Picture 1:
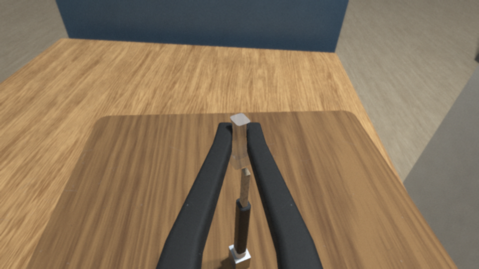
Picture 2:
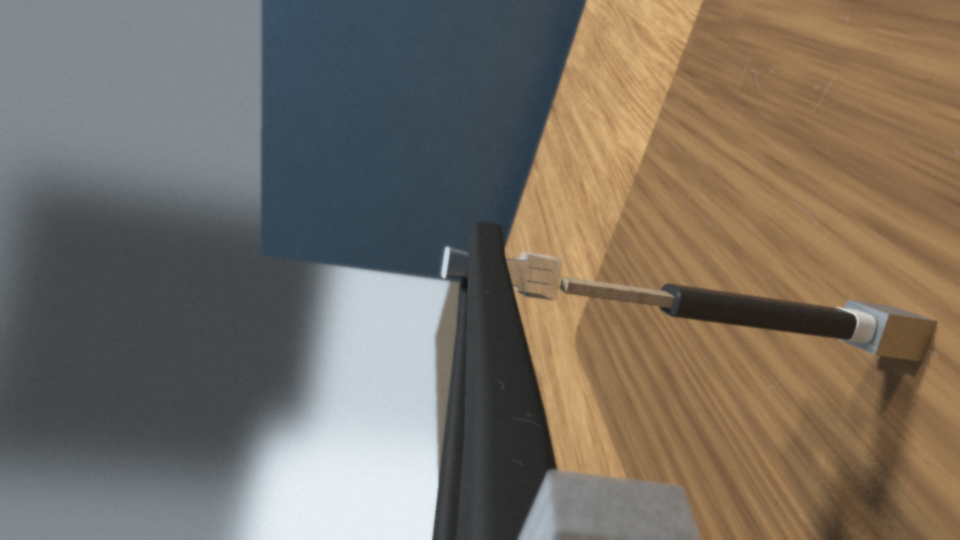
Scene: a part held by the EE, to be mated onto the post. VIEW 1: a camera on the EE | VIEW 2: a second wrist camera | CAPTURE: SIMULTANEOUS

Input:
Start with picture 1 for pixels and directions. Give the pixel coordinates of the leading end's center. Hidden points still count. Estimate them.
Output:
x=238, y=159
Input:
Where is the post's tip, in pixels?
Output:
x=246, y=171
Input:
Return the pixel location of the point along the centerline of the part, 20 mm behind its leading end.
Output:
x=239, y=136
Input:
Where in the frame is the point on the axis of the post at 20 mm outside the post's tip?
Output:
x=247, y=148
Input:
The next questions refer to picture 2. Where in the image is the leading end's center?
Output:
x=551, y=277
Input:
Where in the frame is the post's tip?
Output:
x=563, y=285
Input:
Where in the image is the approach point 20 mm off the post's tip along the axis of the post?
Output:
x=496, y=275
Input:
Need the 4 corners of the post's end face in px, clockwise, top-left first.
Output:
x=562, y=276, x=568, y=281, x=566, y=294, x=559, y=288
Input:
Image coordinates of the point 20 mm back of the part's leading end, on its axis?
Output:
x=488, y=268
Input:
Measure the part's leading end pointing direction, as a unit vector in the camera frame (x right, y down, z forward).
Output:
[0.97, 0.14, 0.21]
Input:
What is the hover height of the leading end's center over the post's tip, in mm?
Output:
0
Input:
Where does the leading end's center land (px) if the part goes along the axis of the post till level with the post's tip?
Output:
x=552, y=277
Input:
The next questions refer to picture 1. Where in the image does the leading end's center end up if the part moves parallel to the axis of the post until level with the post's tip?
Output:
x=238, y=159
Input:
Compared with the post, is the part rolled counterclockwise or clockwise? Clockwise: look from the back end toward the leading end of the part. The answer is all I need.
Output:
counterclockwise
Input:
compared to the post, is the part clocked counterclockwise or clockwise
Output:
counterclockwise
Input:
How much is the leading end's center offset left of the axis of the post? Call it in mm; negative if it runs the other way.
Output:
5
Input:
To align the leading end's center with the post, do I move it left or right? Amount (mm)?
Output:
5 mm right
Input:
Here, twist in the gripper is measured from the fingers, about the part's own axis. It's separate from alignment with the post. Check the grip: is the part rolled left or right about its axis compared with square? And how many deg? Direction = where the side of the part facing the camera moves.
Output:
31° right
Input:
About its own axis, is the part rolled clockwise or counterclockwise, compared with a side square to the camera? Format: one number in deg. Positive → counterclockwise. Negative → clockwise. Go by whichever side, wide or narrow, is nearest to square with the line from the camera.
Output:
33
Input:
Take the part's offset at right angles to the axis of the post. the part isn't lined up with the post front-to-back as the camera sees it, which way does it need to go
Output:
forward, toward the camera
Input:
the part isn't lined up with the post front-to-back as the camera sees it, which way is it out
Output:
back, away from the camera
